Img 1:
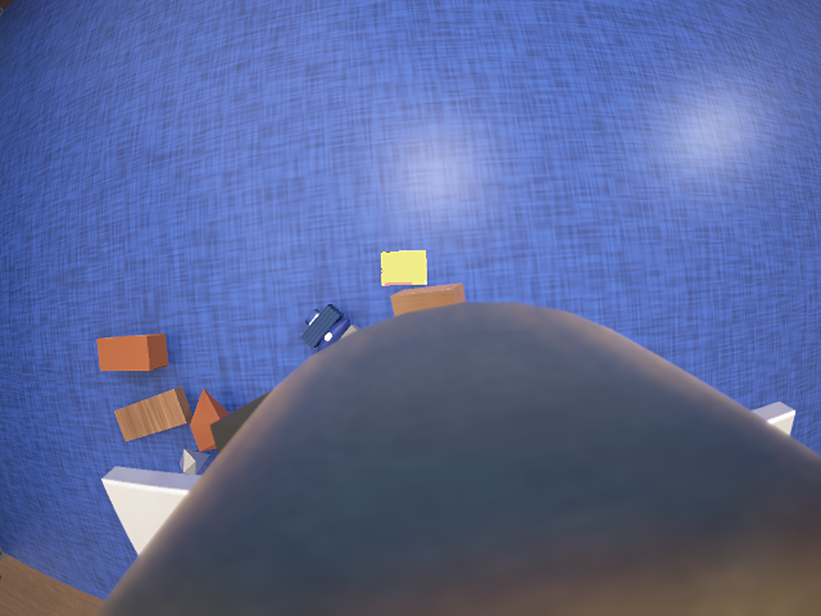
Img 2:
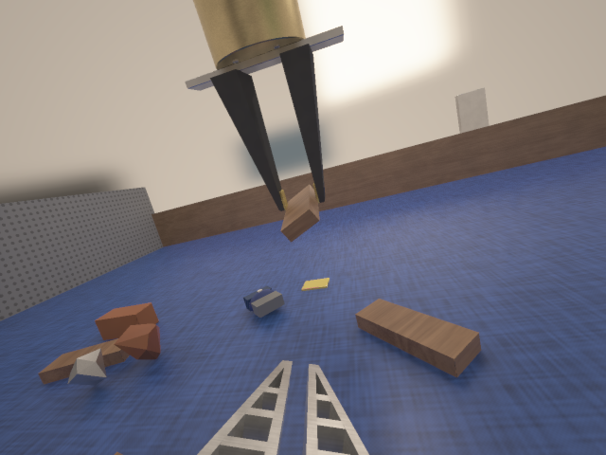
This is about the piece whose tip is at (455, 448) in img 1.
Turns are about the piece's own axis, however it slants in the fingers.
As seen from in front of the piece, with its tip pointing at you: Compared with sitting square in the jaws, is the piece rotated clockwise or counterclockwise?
counterclockwise
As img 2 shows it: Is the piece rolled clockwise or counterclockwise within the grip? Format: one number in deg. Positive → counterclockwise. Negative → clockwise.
25
